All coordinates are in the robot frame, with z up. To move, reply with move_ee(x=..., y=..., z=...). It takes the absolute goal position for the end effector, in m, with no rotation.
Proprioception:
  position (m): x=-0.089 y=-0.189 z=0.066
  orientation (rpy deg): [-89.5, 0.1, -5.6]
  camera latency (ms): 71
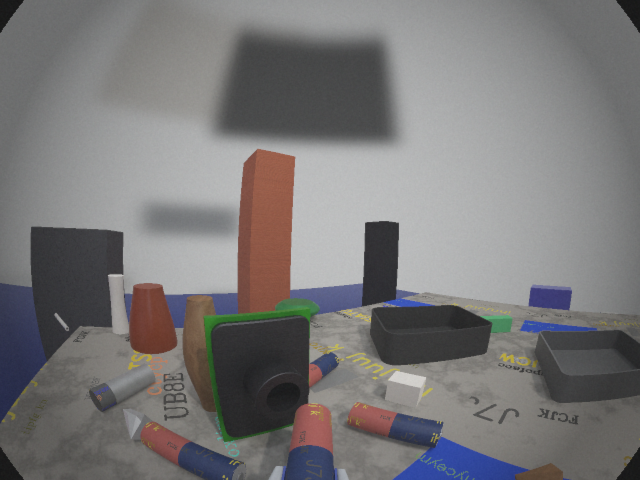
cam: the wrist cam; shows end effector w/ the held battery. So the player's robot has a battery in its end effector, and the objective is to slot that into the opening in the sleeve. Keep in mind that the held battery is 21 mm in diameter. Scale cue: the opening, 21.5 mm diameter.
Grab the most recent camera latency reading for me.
71 ms
